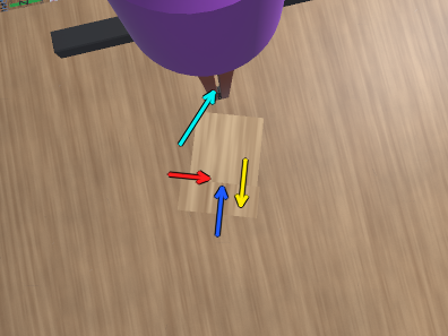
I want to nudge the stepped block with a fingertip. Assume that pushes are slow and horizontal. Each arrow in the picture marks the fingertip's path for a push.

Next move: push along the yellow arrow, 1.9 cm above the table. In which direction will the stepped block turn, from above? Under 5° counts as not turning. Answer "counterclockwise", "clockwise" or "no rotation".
clockwise
